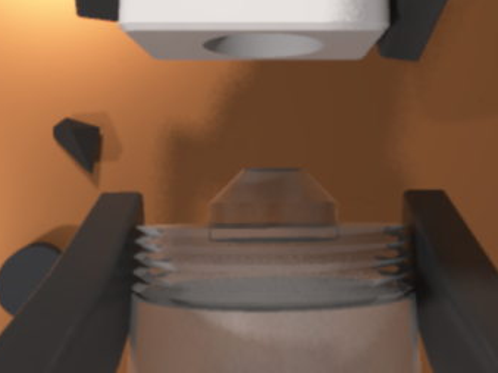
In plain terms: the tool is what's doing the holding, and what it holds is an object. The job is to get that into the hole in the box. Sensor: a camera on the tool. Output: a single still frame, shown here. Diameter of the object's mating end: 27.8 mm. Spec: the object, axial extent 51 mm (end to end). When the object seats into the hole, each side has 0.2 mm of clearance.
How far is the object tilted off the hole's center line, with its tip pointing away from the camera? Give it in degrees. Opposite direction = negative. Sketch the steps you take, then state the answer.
Tip at (273, 169)
30 mm back along its center line: (274, 319)
If it were straight, that would be at (273, 317)
The difference has a component of 2.4 px toward the camera
At about 1.17 px/mm, that's 2.4 / 1.17 = 2.1 mm
Its back end leans asin(2.1 / 30) = 4° that way, so its tip points away from the camera
So: 4
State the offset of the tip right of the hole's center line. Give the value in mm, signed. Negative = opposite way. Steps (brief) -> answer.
Tip at (273, 169), hole at (263, 46)
Gap along the axis ≈ 27.8 mm
Pushed straight in, it lands at (272, 46)
Its miss has a component of 9.0 px right
Scale that way ≈ 4.32 px/mm
Offset = 9.0 / 4.32 = 2.1 mm
So: 2.1
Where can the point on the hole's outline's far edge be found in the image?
(264, 57)
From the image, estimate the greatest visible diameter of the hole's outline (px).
122 px
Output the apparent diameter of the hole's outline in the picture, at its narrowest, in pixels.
24 px
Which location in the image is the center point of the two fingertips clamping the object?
(273, 233)
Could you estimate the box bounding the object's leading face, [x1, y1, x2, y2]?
[242, 167, 303, 171]
